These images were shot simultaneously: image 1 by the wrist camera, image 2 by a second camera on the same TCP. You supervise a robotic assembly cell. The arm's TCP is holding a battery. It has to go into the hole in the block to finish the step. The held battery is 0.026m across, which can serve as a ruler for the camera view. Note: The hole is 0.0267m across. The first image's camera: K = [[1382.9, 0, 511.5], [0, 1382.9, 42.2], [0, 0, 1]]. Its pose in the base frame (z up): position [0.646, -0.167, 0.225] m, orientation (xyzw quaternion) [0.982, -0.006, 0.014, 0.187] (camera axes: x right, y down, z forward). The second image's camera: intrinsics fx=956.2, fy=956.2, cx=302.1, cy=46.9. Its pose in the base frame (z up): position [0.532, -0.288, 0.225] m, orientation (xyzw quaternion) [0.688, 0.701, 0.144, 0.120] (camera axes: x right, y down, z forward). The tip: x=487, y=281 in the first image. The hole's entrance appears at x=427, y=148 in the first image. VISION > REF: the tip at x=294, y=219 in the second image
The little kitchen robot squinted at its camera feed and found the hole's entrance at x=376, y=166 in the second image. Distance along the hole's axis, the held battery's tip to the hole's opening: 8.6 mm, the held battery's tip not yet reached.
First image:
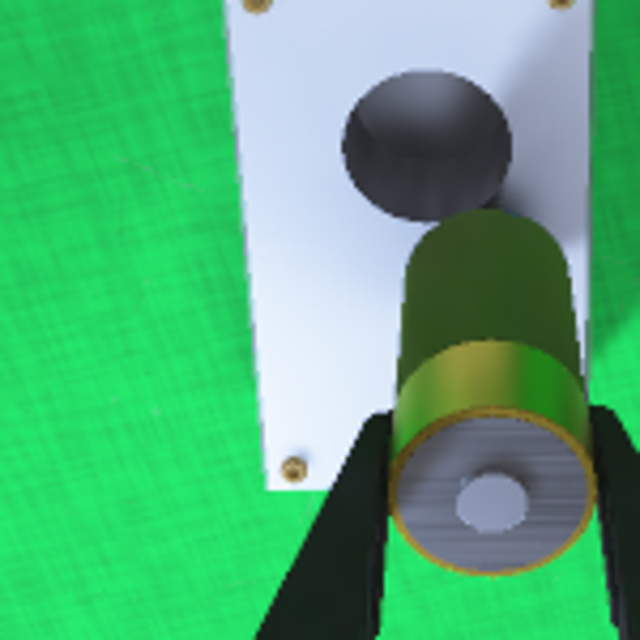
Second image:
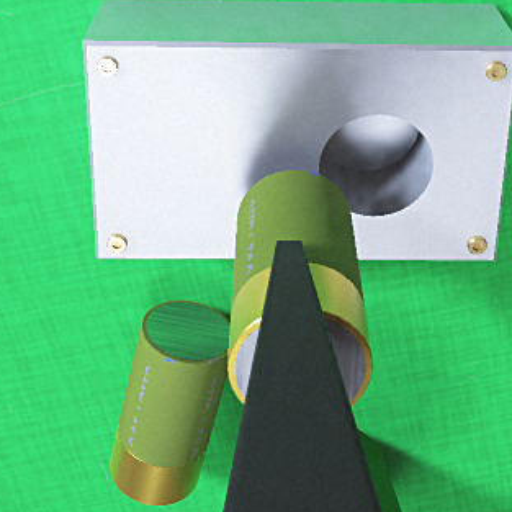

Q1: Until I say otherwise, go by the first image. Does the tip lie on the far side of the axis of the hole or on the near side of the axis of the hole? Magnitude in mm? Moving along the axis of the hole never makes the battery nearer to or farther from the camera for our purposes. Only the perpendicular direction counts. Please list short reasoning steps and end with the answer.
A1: The first image: tip at x=487, y=281, hole at x=427, y=148
The second image: tip at x=294, y=219, hole at x=376, y=166
Let g be the gap along the axis, d the offset away from the first image's camera, and s the offset to the right in the first image
s ≈ 9.7 mm
In the first image it looks 20.1 mm out along the axis: 0.44 g + 0.9 d - 0.05 s = 20.1
In the second image it looks 8.0 mm out along the axis: 0.49 g - 0.23 d + 0.84 s = 8.0
Solving: g = 8.5 mm, d = 18.7 mm
=> far side, 18.7 mm

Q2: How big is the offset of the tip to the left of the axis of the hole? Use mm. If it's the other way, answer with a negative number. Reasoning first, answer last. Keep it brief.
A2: Tip at x=487, y=281, hole at x=427, y=148
Gap along the axis ≈ 8.6 mm
Pushed straight in, it lands at x=486, y=253
Its miss has a component of 60.8 px right
Scale that way ≈ 6.28 px/mm
Offset = 60.8 / 6.28 = 9.7 mm
=> -9.7
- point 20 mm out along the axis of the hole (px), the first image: x=423, y=209
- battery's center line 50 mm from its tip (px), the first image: x=492, y=496
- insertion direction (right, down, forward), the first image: [-0.03, -0.37, 0.93]
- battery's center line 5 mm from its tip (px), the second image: x=294, y=231
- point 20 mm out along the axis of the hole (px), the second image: x=385, y=212
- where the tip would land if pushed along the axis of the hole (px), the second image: x=293, y=200

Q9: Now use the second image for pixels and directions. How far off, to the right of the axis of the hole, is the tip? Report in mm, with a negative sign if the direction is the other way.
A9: -20.2

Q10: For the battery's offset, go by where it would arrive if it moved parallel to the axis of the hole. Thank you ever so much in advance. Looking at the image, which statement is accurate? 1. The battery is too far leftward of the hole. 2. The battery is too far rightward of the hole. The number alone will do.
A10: 1
